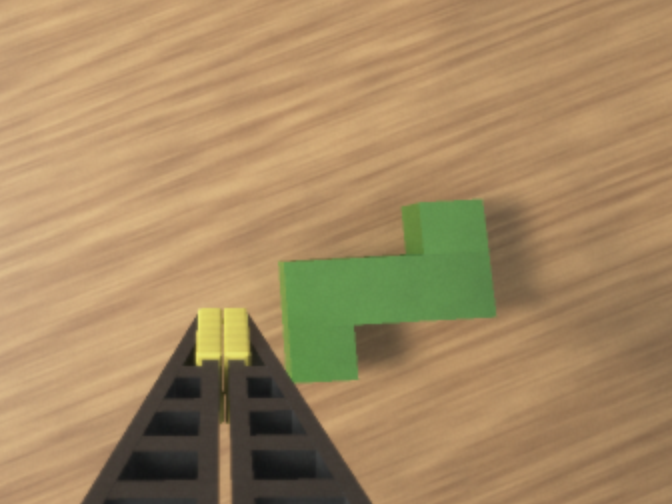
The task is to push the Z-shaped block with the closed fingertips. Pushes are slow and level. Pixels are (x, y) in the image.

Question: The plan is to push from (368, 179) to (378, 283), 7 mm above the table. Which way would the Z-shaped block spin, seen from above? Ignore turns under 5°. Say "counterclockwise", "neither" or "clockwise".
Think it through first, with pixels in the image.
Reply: In the image, it goes mostly down.
The center of mass is at (381, 287).
The push's line passes through the center of mass.
Pushing down, through the center of mass, slides it with almost no turn.
Answer: neither
